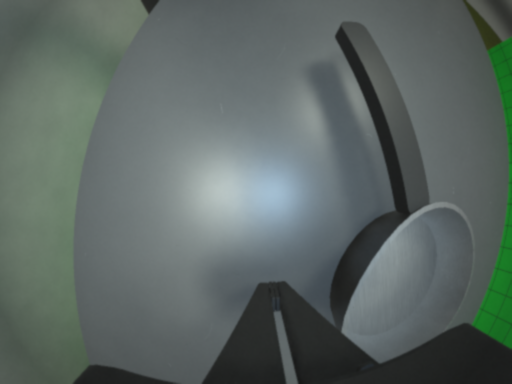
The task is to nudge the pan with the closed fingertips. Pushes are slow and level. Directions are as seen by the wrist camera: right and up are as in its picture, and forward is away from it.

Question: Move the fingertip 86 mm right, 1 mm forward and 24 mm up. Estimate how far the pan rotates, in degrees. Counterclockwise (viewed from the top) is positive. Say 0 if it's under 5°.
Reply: -24

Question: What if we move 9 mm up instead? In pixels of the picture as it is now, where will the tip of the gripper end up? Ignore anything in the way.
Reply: (272, 276)
